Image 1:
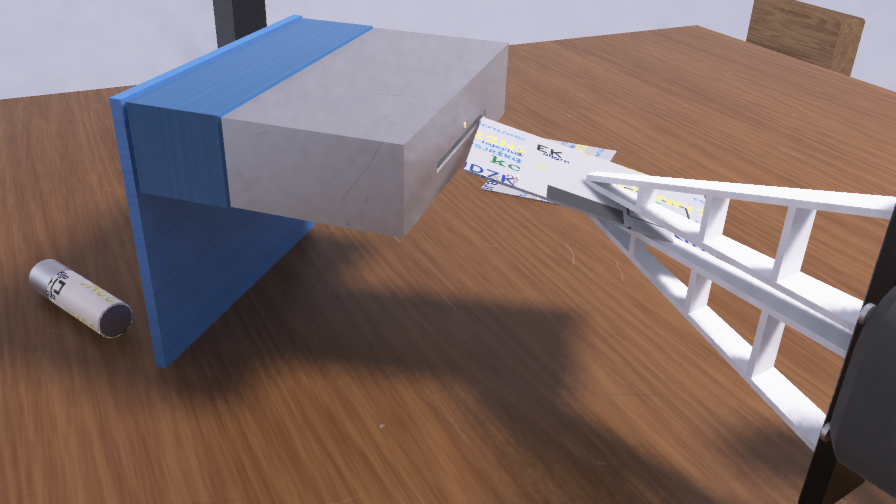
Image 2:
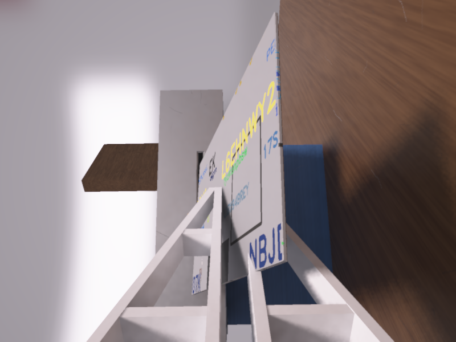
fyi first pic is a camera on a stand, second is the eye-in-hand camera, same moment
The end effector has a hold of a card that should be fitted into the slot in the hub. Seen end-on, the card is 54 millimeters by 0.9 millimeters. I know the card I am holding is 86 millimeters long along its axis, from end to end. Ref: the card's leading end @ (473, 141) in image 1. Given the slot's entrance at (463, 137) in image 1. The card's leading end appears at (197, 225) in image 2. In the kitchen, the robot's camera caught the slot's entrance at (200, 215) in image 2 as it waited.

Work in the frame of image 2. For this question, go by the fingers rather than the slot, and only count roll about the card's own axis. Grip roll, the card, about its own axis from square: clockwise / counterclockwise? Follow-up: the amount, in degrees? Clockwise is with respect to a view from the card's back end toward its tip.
2° clockwise

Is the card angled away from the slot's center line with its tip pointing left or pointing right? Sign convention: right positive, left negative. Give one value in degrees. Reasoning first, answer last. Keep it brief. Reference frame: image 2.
Tip at (197, 225)
50 mm back along its center line: (229, 182)
If it were straight, that would be at (181, 208)
The difference has a component of 47.5 px right
At about 3.63 px/mm, that's 47.5 / 3.63 = 13.1 mm
Its back end leans asin(13.1 / 50) = 15° that way, so its tip points left
Answer: -15

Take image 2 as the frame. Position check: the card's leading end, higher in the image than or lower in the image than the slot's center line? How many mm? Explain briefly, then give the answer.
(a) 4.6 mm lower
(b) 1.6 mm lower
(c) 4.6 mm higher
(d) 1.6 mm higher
Tip at (197, 225), slot at (200, 215)
Gap along the axis ≈ 4.7 mm
Pushed straight in, it lands at (198, 225)
Its miss has a component of 10.9 px toward the bottom of the picture
Scale that way ≈ 2.38 px/mm
Offset = 10.9 / 2.38 = 4.6 mm
Answer: a

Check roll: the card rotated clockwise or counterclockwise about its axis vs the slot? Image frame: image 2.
Clockwise

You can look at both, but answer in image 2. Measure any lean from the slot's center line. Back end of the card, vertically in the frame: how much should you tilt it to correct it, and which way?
9°, down
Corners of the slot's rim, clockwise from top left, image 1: (485, 109), (485, 115), (437, 170), (437, 163)
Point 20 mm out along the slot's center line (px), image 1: (520, 146)
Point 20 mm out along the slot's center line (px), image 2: (196, 208)
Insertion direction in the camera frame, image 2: [0.00, 0.23, 0.97]
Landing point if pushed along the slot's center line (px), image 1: (459, 139)

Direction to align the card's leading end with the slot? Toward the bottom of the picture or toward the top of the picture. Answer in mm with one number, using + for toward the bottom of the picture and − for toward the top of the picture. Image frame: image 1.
-0.8

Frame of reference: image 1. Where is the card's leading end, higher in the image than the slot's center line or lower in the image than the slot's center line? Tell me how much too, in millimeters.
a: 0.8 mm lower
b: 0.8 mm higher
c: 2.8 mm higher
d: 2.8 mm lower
a
